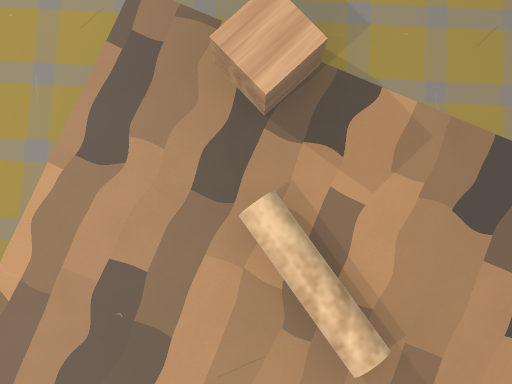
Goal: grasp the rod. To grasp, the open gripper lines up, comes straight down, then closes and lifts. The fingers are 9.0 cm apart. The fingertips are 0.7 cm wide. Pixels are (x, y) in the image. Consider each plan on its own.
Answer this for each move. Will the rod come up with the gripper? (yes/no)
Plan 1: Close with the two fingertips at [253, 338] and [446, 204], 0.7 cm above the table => yes
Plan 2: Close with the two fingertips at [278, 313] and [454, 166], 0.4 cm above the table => yes
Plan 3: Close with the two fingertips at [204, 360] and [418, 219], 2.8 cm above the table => no
